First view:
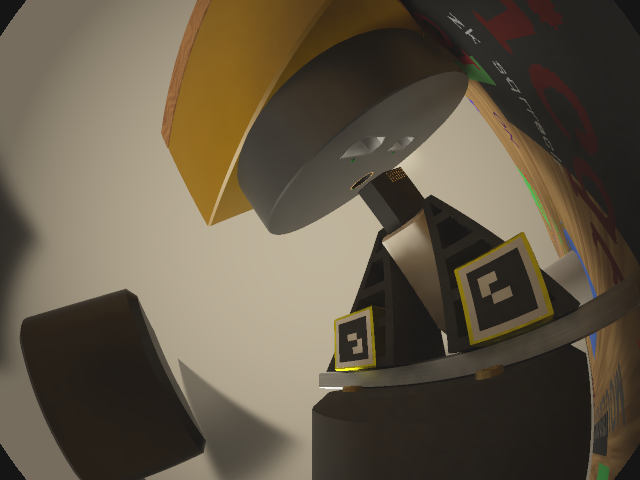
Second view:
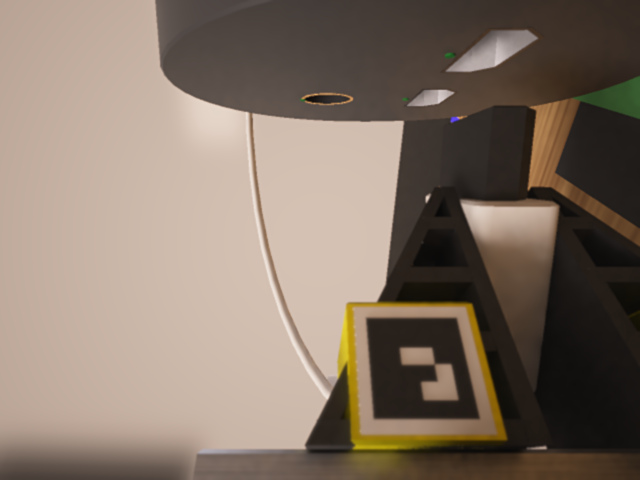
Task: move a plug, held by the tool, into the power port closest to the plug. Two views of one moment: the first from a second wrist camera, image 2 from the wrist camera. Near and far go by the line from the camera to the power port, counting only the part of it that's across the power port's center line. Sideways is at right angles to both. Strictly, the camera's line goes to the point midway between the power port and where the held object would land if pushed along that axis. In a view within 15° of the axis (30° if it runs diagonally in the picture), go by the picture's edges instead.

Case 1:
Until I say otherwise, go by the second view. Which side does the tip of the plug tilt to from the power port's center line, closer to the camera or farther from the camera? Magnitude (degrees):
0.0 degrees

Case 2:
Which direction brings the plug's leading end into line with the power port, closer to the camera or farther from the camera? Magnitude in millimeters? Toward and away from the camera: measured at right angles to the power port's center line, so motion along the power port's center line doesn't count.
farther, 4.0 mm

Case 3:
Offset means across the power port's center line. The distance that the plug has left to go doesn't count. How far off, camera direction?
4.0 mm too close to the camera.

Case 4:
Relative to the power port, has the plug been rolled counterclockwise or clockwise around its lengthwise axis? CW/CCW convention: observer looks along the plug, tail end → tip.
clockwise
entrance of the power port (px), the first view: (366, 146)
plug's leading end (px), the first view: (382, 177)
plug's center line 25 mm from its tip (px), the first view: (426, 238)
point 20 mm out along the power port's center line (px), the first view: (402, 191)
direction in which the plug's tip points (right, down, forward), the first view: [-0.58, -0.81, 0.07]
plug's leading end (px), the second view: (487, 116)
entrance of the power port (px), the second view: (489, 54)
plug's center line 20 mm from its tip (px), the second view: (478, 217)
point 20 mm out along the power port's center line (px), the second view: (480, 156)
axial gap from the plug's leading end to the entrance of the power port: 12.7 mm
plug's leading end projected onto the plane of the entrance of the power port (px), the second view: (493, 47)
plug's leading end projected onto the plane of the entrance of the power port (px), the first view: (359, 148)

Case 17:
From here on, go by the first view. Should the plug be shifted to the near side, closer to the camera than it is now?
No
